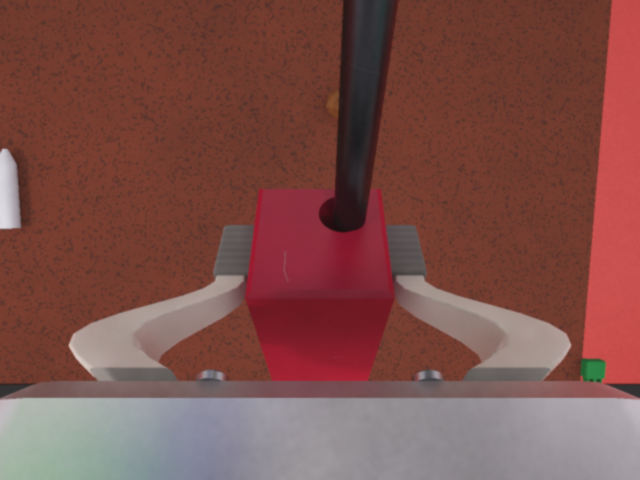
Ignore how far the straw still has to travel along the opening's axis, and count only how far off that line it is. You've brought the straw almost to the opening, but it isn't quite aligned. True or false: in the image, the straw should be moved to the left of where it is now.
True

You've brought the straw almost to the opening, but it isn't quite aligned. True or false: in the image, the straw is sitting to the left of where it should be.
False

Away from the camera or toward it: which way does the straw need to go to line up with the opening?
away

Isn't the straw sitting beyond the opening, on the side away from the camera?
No
